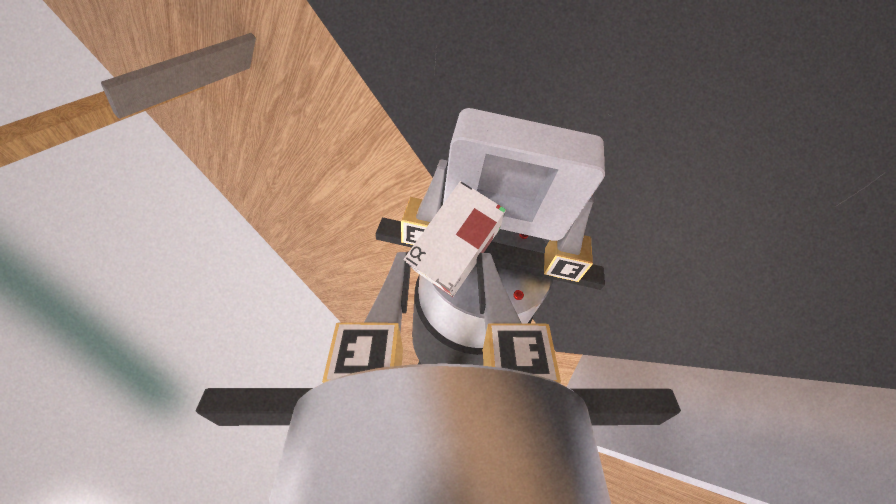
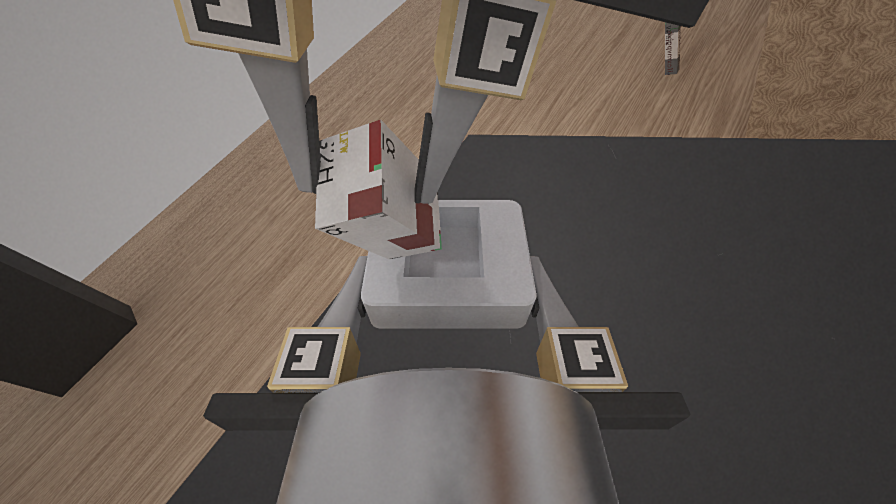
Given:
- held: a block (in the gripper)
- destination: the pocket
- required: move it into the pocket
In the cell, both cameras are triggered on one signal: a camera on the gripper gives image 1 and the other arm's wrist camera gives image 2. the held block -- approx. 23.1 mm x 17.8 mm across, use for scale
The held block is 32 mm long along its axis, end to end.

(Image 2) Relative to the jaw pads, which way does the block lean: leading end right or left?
Right

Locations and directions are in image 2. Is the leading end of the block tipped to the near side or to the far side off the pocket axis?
Far side

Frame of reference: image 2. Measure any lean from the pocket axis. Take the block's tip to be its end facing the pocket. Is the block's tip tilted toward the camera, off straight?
No.

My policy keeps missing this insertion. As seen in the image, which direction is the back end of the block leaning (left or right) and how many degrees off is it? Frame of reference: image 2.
Left, 23.8 degrees

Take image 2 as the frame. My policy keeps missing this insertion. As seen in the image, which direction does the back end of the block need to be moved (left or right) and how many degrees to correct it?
Right, 23.8 degrees

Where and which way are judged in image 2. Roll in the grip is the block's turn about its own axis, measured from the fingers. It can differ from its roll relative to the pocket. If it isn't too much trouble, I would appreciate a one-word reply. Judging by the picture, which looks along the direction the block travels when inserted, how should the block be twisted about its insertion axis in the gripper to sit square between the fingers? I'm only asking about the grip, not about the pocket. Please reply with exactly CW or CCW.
CW

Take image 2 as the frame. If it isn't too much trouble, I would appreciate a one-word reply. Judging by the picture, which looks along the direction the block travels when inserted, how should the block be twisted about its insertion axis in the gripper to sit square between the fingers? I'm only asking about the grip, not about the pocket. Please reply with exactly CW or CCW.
CW
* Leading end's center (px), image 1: (481, 206)
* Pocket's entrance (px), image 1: (511, 191)
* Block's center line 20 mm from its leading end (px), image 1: (449, 251)
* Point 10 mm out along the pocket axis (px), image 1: (508, 212)
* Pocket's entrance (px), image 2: (444, 239)
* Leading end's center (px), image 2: (413, 219)
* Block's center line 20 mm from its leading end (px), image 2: (377, 194)
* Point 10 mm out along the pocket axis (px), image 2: (444, 218)
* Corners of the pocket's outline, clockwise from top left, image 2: (410, 206), (479, 206), (484, 277), (403, 277)
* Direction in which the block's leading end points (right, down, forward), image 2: [0.37, 0.24, 0.90]
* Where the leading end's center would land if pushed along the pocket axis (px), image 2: (415, 239)
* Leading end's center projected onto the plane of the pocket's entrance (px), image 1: (485, 186)

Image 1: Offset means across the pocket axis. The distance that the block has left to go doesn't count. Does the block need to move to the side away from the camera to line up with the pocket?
Yes

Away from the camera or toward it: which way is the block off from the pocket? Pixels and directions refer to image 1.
toward
